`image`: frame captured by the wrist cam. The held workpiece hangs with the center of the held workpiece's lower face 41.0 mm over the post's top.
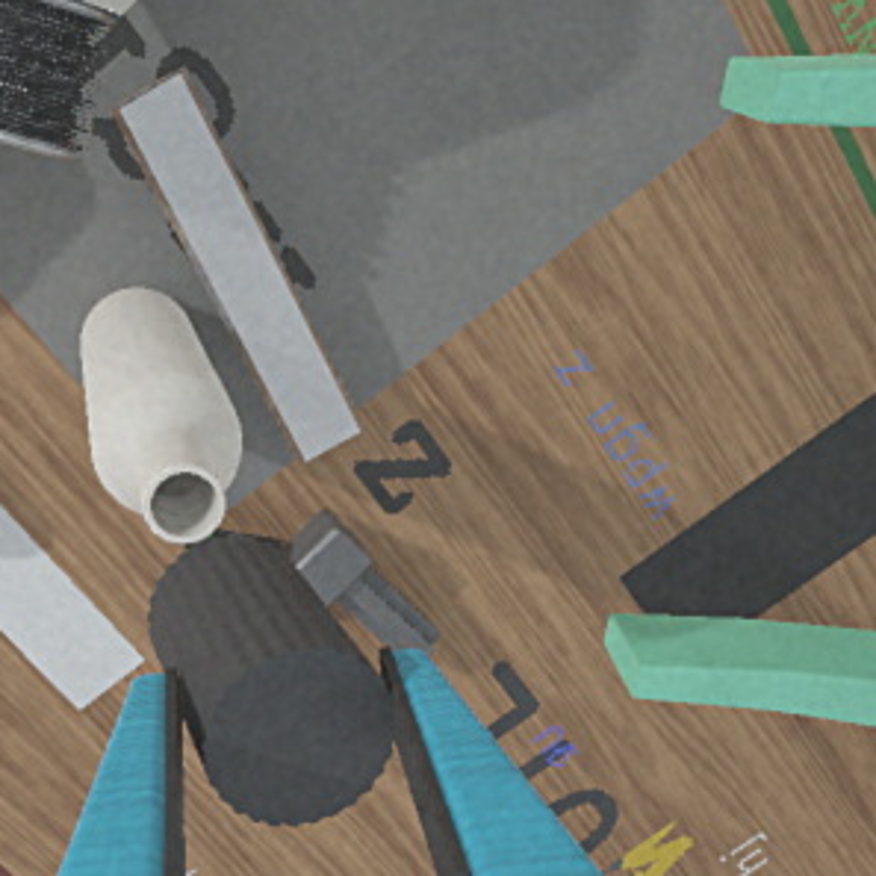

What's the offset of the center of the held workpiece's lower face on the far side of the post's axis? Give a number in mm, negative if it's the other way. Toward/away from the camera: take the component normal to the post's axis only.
0
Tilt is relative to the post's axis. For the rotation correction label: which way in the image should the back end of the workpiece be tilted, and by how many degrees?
Left, 6°
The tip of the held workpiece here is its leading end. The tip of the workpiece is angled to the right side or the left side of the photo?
It is angled to the left side.
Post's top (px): [184, 504]
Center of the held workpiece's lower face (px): [228, 613]
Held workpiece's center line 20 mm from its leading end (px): [271, 687]
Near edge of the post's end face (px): [172, 466]
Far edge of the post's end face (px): [195, 542]
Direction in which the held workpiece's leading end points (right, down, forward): [-0.21, -0.39, 0.89]
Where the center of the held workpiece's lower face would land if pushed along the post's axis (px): [192, 499]
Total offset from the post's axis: 1 mm
